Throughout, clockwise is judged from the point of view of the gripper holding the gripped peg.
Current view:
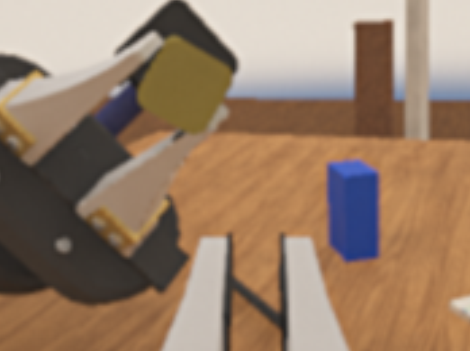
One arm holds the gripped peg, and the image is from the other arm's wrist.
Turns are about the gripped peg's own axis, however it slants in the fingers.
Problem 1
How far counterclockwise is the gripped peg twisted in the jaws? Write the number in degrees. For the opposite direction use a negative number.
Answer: -17
